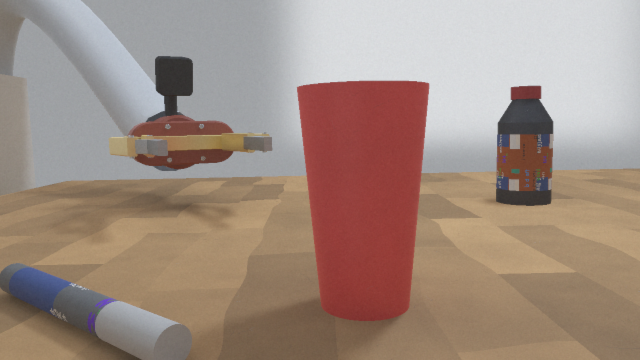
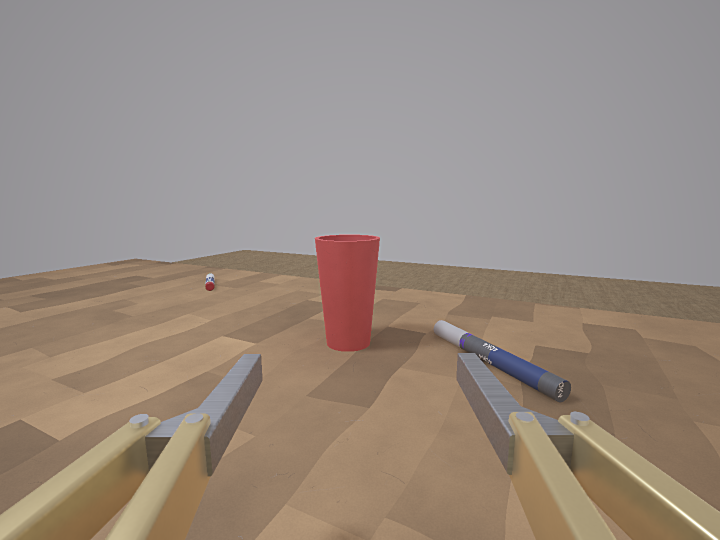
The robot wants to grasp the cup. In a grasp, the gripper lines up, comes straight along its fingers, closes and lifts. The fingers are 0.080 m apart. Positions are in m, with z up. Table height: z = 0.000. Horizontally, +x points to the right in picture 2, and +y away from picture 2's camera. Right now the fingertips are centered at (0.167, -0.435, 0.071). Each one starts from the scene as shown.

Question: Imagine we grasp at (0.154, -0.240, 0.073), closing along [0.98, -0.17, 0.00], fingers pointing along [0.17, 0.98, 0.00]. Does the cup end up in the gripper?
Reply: Yes.

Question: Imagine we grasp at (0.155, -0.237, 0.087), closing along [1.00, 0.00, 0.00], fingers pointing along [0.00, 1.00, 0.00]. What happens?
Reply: It's held firmly, and lifts cleanly.

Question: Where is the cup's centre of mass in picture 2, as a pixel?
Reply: (347, 292)

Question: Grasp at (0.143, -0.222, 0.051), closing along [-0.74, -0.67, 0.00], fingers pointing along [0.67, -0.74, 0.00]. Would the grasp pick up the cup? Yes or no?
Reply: No

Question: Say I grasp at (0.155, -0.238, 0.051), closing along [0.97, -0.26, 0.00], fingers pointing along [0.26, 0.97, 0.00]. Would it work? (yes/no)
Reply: yes

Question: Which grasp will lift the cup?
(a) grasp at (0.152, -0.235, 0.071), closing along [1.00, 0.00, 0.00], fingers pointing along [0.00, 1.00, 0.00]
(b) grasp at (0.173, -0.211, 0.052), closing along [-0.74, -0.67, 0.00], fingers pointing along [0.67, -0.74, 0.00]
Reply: (a)

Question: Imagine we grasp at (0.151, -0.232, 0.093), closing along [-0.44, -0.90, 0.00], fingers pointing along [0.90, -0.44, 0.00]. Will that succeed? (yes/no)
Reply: yes

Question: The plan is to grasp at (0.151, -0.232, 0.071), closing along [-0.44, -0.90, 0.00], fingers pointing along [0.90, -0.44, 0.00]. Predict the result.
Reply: It's held firmly, and lifts cleanly.

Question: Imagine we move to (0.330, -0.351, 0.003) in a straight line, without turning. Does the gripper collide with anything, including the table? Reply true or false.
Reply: true

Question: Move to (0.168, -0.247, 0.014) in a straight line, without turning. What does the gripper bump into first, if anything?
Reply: The table
